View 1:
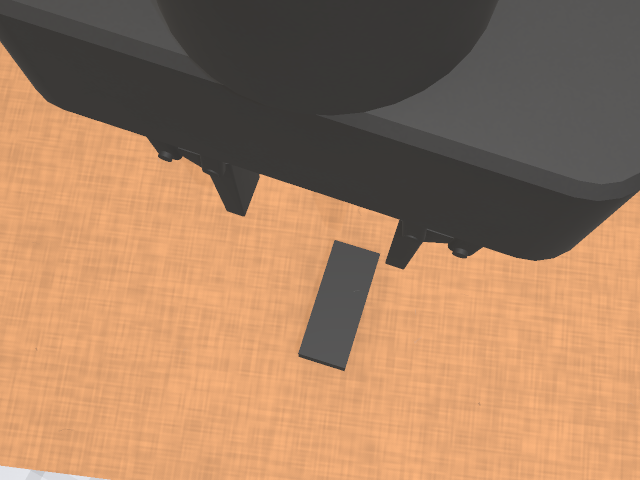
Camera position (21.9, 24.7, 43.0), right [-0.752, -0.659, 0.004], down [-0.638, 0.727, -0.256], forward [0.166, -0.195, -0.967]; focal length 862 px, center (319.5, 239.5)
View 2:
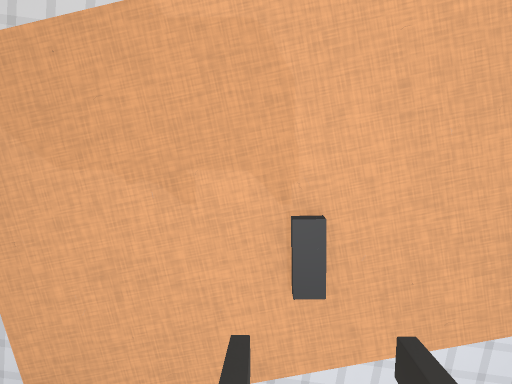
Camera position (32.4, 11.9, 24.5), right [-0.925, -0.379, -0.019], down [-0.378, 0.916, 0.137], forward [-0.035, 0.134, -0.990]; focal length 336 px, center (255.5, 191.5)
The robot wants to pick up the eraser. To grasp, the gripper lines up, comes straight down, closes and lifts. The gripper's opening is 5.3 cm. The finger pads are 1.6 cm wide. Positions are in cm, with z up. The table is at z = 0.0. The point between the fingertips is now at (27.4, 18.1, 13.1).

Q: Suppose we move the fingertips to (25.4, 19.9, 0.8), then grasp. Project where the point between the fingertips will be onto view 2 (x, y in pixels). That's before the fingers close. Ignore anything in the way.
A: (308, 283)

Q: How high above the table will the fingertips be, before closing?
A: 0.8 cm

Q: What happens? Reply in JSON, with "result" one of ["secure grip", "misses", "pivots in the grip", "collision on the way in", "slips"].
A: {"result": "secure grip"}

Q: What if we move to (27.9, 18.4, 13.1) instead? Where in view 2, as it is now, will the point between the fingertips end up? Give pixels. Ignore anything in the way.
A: (308, 358)

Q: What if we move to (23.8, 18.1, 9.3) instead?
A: (377, 334)

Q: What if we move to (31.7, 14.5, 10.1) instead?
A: (254, 208)

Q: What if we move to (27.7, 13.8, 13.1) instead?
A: (366, 249)
